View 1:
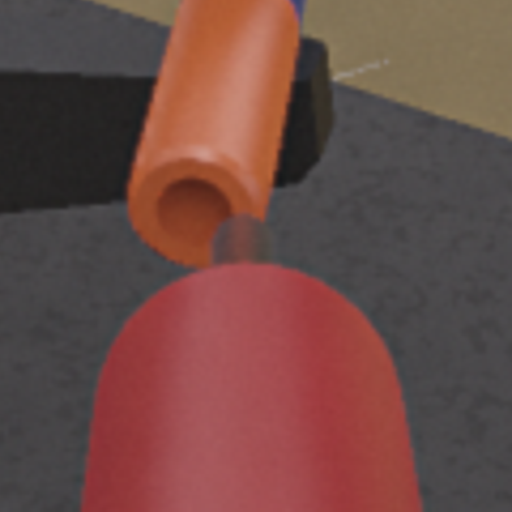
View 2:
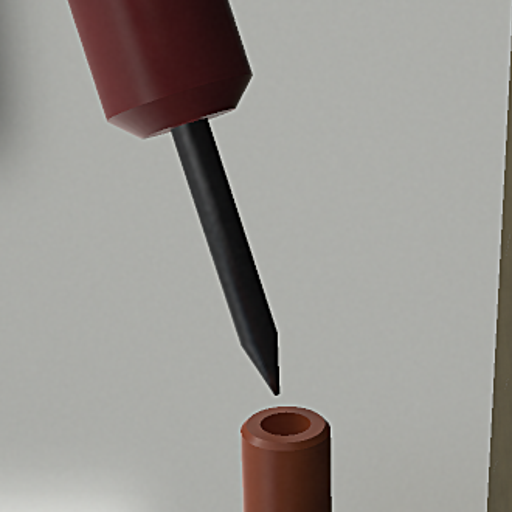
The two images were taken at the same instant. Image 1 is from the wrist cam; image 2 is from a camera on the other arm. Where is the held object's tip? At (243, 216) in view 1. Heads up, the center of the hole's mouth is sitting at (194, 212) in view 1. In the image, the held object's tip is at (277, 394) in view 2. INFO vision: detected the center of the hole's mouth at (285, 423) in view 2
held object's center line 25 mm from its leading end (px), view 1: (249, 442)
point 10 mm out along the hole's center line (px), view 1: (161, 356)
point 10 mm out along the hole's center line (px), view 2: (282, 289)
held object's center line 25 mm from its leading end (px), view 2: (172, 74)
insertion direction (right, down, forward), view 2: [0.02, 0.99, 0.16]
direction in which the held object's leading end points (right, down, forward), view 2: [0.31, 0.95, 0.00]
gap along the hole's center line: 1.1 mm
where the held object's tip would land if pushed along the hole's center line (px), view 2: (277, 408)
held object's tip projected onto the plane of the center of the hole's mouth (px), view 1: (246, 201)
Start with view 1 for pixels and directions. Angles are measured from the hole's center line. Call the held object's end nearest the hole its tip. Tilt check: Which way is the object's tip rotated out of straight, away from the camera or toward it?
The tip is rotated 19° away from the camera.
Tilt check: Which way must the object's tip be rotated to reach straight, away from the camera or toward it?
The tip must be rotated 19° toward the camera.
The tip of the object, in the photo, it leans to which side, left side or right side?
left
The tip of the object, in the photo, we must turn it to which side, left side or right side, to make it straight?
right
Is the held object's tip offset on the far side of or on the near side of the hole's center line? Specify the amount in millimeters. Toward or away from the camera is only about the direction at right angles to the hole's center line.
near side, 1.2 mm
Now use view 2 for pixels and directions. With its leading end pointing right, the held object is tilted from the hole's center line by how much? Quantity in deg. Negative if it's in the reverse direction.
17
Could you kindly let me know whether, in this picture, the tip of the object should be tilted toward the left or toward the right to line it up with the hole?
The tip should be tilted toward the left.
